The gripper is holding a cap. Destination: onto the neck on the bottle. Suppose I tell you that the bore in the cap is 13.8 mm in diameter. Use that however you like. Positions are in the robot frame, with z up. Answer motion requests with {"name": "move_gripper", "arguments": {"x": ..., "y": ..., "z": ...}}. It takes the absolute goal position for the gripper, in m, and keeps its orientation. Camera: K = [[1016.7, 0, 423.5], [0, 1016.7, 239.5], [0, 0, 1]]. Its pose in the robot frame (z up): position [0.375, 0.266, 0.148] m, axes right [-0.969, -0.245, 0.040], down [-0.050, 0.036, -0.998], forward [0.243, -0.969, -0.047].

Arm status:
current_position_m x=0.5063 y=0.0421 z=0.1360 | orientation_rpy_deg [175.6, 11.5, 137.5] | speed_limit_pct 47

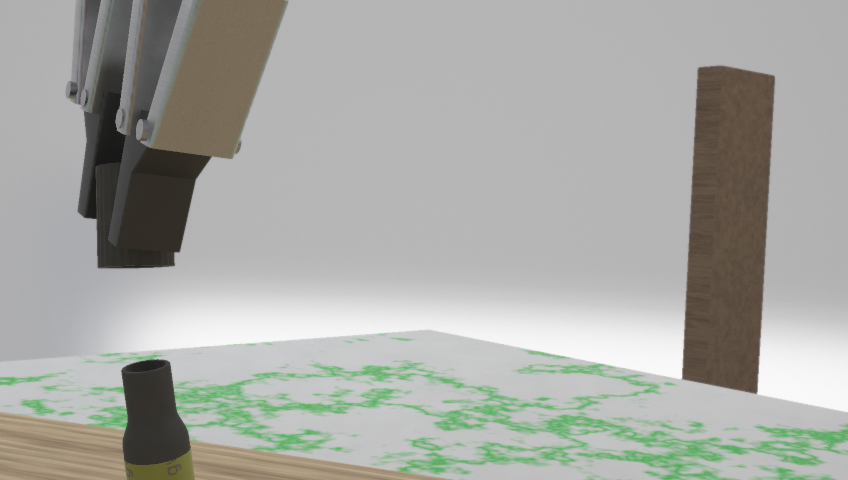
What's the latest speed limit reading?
47%
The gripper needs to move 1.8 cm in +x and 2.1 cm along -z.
{"name": "move_gripper", "arguments": {"x": 0.5243, "y": 0.0421, "z": 0.1150}}
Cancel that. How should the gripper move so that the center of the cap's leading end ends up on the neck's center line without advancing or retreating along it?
{"name": "move_gripper", "arguments": {"x": 0.5073, "y": 0.0424, "z": 0.1359}}
